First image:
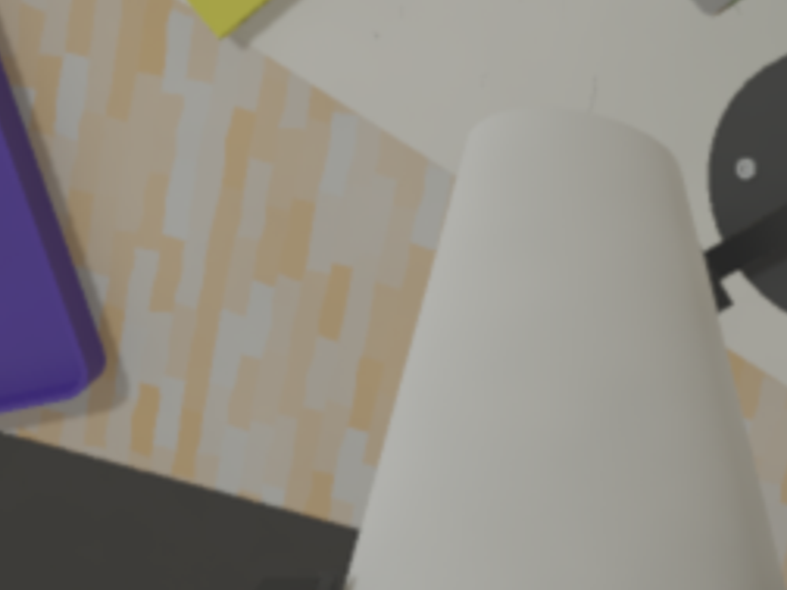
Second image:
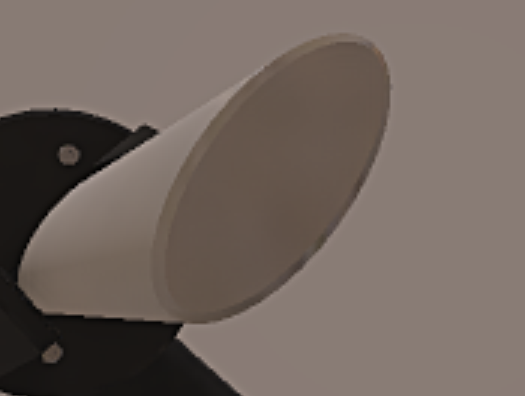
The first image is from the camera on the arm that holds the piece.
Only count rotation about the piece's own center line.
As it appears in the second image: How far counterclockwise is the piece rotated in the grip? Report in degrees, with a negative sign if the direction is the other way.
11
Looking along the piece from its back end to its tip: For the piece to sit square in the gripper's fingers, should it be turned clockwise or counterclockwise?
counterclockwise
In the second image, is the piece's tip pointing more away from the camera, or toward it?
toward
